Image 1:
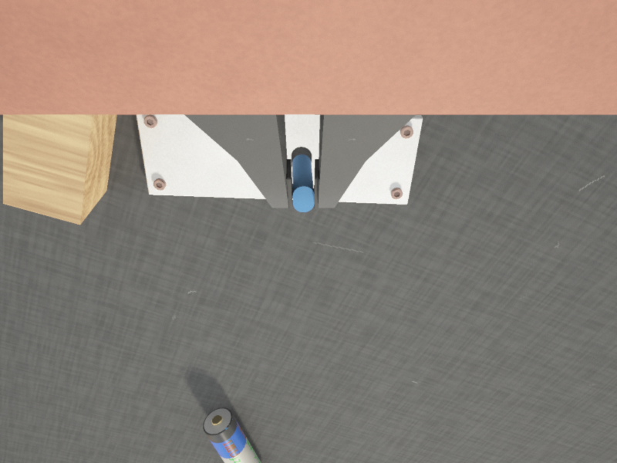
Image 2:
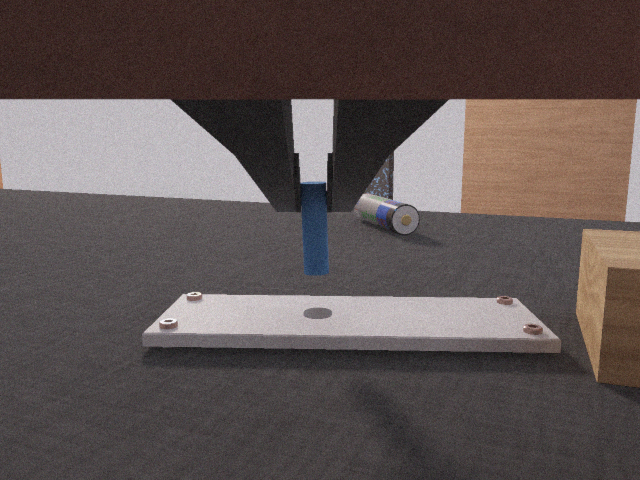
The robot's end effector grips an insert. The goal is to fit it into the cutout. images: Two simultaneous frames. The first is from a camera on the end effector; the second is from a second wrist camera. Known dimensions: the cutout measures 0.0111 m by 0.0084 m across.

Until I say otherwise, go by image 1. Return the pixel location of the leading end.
(301, 166)
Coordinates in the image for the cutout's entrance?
(301, 159)
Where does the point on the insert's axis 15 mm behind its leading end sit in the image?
(302, 185)
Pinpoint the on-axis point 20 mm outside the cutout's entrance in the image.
(300, 182)
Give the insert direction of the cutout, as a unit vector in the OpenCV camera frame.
[0.00, -0.54, 0.84]
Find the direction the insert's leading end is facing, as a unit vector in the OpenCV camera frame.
[-0.04, -0.54, 0.84]
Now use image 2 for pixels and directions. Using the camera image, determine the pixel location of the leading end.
(316, 271)
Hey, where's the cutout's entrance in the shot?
(317, 313)
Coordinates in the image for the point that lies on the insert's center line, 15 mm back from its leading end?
(314, 219)
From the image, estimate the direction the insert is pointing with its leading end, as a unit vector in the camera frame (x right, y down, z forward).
[0.04, 0.98, 0.18]
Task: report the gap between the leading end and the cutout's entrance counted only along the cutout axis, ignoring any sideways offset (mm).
13.3
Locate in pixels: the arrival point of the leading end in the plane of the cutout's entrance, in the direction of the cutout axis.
(316, 316)
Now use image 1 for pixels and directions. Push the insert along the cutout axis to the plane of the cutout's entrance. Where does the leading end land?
(302, 152)
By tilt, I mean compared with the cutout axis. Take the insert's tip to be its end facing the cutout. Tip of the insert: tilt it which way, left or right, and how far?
2.1° to the right
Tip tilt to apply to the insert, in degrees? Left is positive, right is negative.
-2.1°
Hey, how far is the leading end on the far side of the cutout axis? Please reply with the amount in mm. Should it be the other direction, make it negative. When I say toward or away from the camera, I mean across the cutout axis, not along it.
-3.2
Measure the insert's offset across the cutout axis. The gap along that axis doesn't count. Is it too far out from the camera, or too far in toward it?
Too far in toward the camera, 3.2 mm.
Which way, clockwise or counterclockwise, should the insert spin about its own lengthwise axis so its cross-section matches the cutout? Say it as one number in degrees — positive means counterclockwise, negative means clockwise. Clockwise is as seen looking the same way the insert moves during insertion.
-2.5
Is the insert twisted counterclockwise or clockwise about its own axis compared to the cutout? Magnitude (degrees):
2.5° counterclockwise
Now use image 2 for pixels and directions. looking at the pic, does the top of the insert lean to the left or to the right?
left
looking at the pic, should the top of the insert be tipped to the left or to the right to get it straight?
right
